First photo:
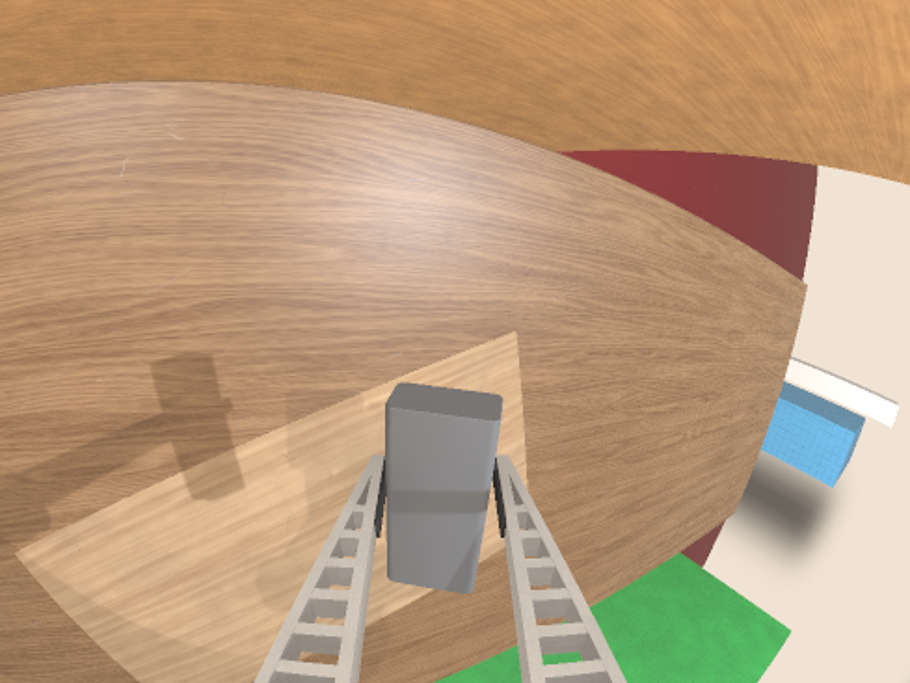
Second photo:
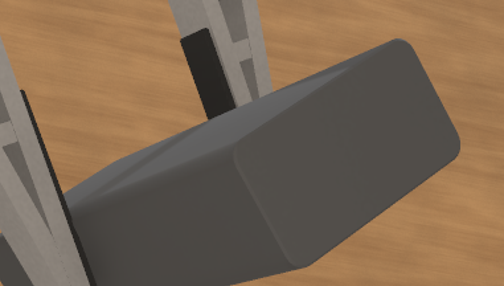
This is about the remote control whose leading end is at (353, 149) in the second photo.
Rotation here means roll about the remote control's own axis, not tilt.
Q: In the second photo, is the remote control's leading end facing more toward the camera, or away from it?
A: Toward
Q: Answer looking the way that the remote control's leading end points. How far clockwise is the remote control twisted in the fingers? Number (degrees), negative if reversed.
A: 9
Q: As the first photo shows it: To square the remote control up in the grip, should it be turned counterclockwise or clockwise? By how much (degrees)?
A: 9° counterclockwise
